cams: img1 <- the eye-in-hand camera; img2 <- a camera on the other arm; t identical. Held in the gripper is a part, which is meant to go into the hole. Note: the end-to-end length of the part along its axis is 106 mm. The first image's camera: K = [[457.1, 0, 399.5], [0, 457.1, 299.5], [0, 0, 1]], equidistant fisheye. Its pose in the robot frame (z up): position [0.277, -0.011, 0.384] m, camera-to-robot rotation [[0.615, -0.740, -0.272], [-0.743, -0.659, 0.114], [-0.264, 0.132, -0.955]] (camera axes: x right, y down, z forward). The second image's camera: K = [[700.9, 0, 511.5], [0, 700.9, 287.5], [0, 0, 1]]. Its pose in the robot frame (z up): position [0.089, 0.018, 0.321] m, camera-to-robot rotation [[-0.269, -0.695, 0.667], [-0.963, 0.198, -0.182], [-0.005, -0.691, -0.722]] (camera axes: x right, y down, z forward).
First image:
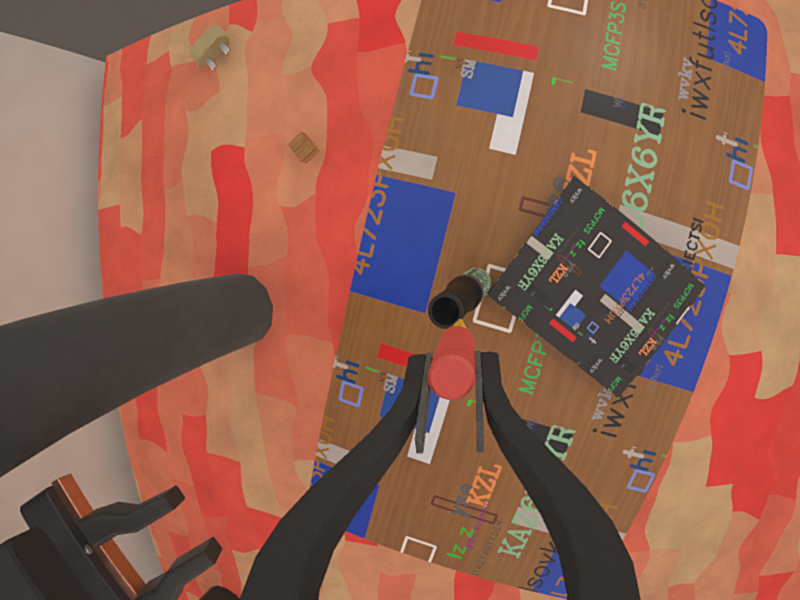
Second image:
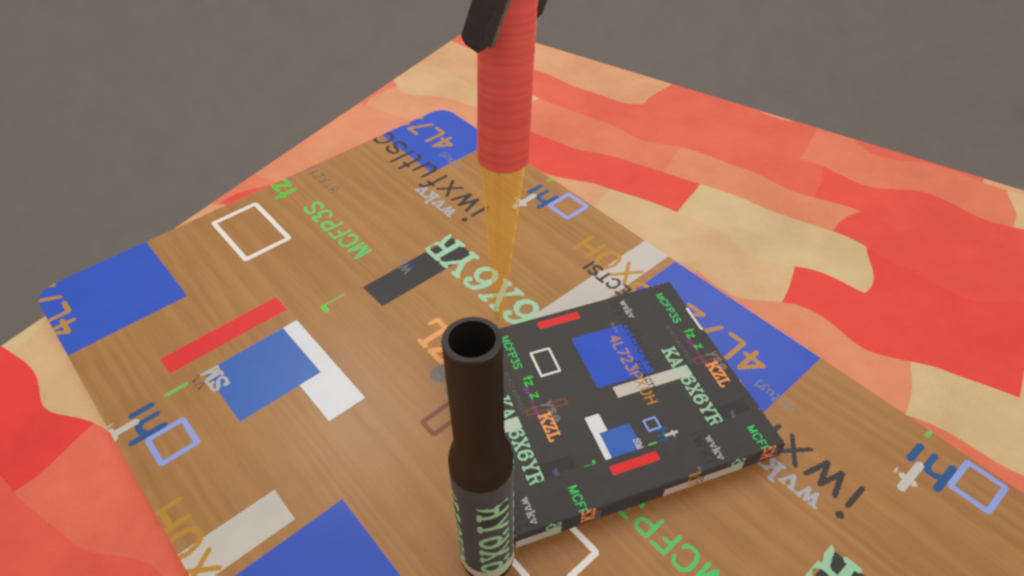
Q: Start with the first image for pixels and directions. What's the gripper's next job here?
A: Swing the part's back end 6° left, pivoting on its tip. Shift the part 8.3 mm left and 4.2 mm up in the image. Then guide it straight in.
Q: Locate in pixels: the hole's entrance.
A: (445, 311)
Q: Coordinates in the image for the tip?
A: (460, 321)
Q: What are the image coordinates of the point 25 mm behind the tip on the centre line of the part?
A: (459, 329)
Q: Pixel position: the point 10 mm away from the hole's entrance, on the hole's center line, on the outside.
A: (442, 314)
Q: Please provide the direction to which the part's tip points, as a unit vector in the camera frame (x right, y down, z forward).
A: [0.15, -0.10, 0.98]
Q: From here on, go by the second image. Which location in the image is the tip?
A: (498, 320)
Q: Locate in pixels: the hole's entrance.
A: (471, 338)
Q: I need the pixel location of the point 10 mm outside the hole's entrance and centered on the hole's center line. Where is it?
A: (470, 317)
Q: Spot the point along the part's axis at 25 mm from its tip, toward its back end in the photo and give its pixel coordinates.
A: (500, 254)
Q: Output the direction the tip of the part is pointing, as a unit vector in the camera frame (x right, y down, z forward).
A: [-0.03, 0.77, 0.64]
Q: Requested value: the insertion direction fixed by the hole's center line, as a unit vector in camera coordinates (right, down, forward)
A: [0.01, 0.69, 0.72]
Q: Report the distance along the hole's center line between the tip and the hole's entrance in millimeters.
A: 3.4 mm
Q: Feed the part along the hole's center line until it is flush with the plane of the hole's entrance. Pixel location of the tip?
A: (499, 327)
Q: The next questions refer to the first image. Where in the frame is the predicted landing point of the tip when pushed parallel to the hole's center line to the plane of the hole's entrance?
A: (461, 320)
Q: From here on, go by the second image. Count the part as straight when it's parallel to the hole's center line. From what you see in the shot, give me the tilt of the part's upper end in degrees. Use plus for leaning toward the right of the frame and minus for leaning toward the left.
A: 3°
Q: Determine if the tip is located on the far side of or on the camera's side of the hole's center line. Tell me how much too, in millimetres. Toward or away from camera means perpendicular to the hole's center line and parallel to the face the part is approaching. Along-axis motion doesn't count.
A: 3.8 mm to the far side
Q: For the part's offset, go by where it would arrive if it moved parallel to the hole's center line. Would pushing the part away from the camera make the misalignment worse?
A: Yes
